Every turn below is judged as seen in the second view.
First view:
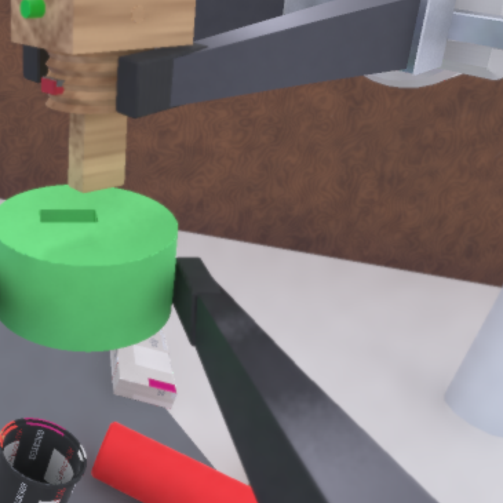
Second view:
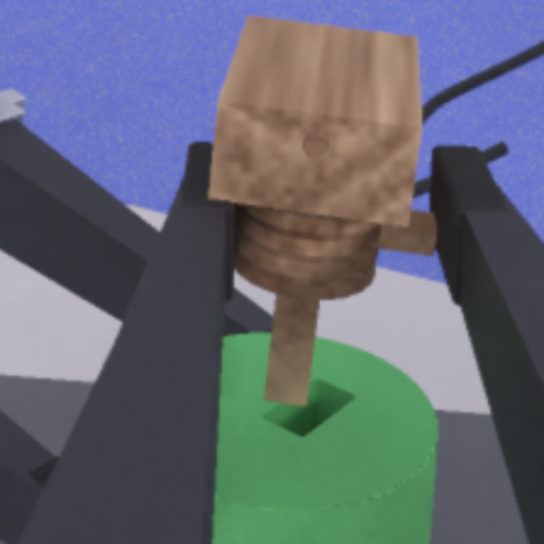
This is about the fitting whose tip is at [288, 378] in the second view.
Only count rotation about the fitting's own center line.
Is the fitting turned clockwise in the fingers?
Yes
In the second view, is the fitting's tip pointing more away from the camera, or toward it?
Away
